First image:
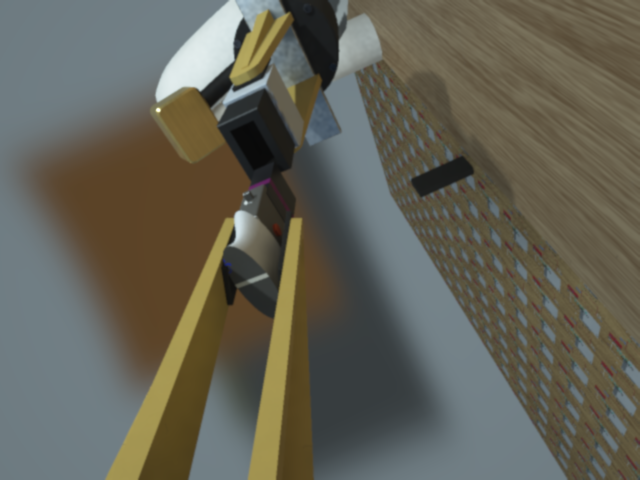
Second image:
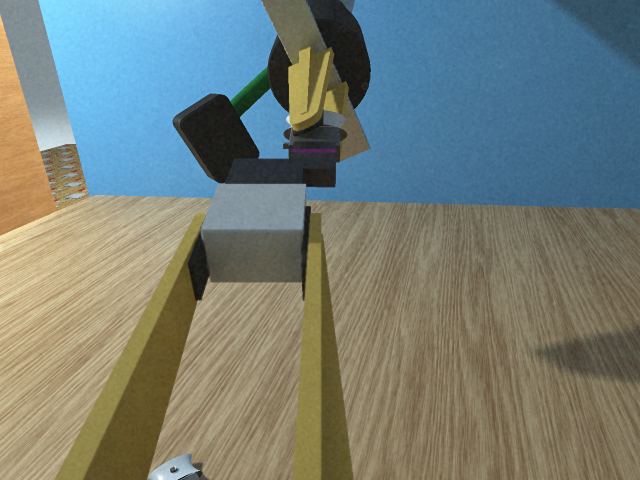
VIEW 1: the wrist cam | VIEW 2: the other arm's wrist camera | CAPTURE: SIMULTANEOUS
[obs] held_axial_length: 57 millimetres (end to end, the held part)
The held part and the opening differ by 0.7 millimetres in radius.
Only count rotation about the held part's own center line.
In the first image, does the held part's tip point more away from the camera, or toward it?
Away
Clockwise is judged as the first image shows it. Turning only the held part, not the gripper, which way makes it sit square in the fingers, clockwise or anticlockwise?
Clockwise
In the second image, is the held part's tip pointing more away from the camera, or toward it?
Toward
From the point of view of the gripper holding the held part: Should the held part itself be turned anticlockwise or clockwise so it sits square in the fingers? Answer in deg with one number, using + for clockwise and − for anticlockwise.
25
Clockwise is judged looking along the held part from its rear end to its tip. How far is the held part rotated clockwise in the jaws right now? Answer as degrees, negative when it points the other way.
-25
